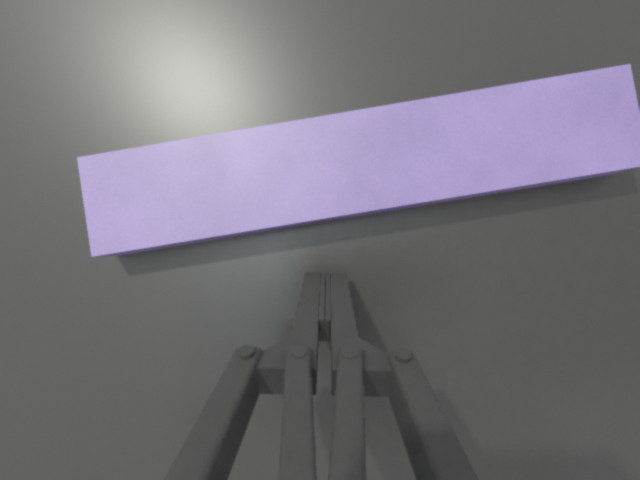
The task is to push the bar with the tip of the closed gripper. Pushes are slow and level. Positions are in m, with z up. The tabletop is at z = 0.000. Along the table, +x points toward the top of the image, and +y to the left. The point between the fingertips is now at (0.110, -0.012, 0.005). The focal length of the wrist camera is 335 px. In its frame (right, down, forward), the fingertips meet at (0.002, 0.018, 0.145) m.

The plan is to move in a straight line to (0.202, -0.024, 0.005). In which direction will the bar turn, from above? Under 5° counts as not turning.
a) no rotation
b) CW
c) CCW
b

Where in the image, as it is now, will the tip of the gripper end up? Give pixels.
(352, 72)
